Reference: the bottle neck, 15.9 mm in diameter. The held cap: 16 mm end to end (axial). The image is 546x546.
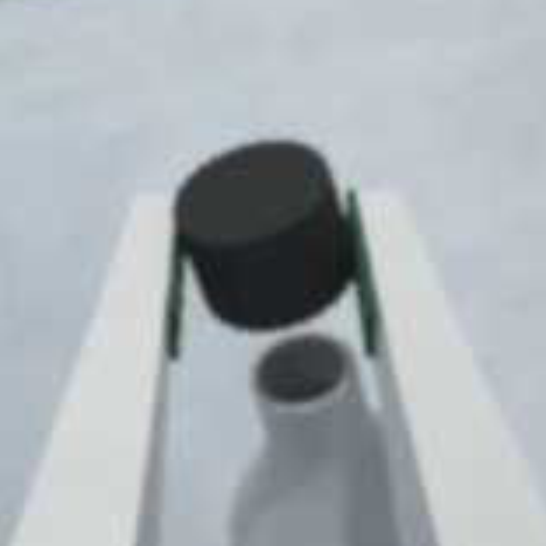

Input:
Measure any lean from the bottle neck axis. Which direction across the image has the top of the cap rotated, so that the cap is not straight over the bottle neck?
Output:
Left

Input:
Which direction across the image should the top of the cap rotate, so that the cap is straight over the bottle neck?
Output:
Right

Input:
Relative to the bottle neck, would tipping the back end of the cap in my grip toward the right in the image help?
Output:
Yes

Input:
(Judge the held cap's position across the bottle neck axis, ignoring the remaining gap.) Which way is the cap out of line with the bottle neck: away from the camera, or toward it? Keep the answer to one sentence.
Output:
It is out of line away from the camera.

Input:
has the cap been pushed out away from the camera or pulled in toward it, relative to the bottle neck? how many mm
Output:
pushed out away from the camera, 5 mm

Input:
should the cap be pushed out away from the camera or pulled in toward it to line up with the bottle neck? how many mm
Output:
pulled in toward the camera, 5 mm
